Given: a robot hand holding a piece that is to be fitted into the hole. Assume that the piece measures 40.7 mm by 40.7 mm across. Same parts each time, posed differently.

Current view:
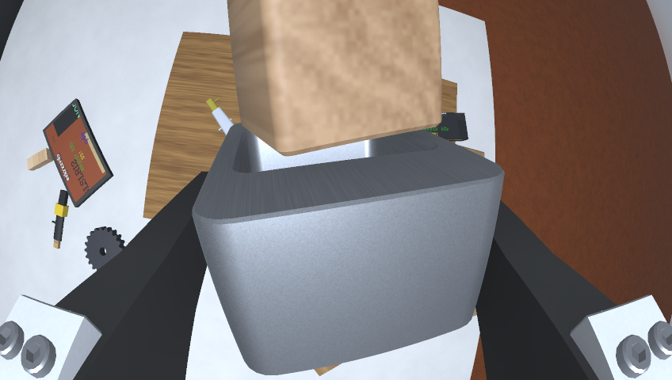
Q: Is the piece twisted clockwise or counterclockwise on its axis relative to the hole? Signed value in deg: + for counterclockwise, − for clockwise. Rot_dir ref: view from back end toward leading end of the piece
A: +14
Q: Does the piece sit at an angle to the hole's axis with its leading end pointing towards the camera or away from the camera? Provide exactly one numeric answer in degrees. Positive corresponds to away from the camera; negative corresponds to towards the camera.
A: 0
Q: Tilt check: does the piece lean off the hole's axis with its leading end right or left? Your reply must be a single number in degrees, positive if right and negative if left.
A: +1
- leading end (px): x=332, y=124
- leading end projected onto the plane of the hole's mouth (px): x=332, y=134
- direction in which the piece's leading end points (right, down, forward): [0.07, 0.91, 0.40]

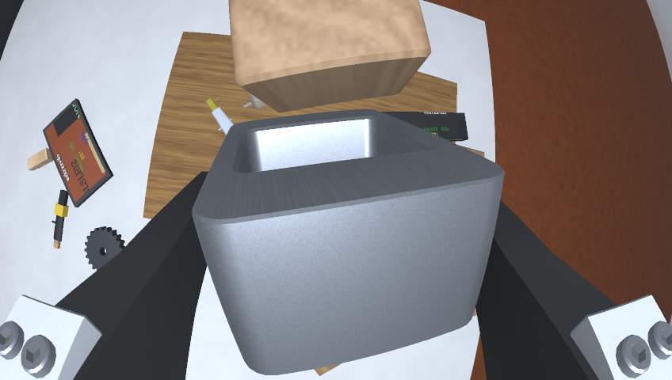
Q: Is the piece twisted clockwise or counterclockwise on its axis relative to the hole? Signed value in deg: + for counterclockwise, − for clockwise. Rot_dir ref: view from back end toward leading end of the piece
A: -13
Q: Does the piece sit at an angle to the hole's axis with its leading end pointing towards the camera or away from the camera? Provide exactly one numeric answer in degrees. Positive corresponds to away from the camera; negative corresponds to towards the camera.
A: -18
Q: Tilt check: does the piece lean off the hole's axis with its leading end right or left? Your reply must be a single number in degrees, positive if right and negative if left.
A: +5
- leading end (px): x=336, y=89
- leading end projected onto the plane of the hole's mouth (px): x=339, y=133
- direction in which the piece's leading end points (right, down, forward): [0.16, 0.98, 0.09]

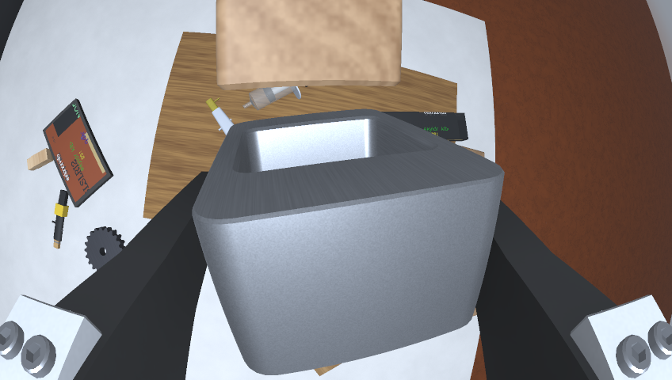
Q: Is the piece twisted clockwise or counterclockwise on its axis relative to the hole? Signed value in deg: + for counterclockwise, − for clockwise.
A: +8
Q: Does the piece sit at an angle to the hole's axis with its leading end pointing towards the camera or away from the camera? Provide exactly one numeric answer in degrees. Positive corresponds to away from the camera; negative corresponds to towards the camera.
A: -2
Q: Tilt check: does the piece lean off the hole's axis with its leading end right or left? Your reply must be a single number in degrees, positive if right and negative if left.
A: -4
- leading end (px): x=295, y=83
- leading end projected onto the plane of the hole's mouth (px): x=299, y=133
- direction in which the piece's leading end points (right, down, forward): [-0.01, 0.93, 0.37]
